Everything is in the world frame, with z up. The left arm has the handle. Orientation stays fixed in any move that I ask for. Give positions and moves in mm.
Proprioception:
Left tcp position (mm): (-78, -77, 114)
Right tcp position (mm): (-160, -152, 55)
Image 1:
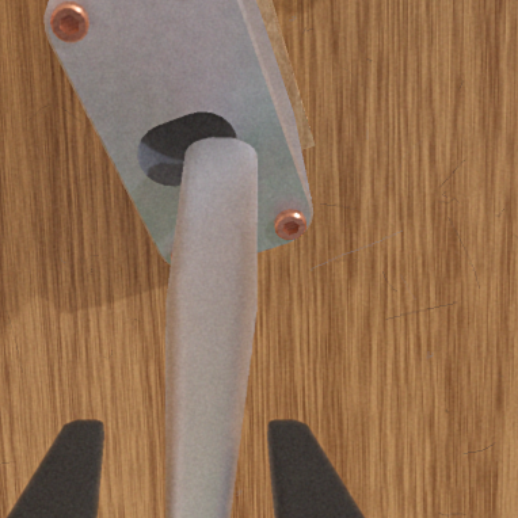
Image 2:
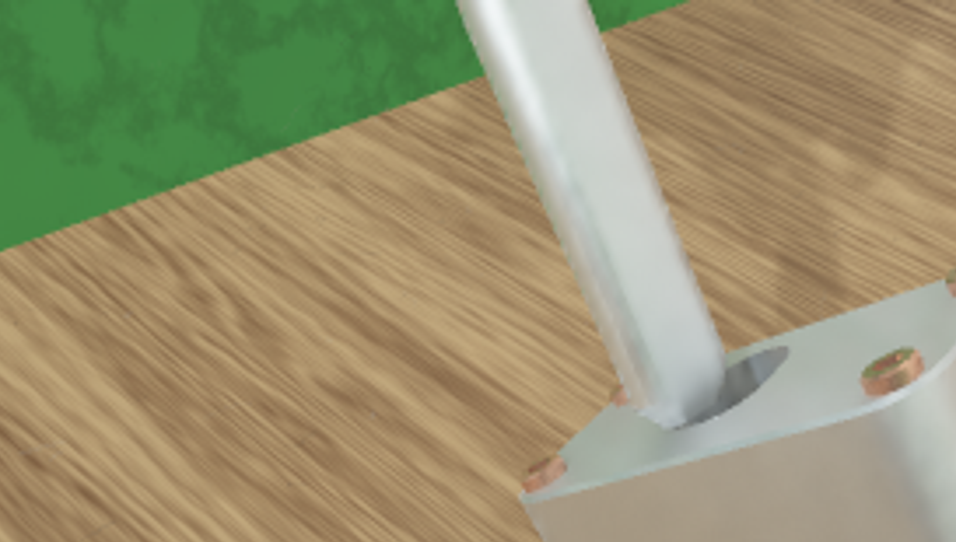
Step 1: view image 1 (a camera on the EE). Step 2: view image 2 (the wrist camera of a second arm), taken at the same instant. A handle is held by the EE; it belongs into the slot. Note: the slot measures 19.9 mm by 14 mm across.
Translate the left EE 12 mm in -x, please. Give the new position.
(-90, -77, 114)
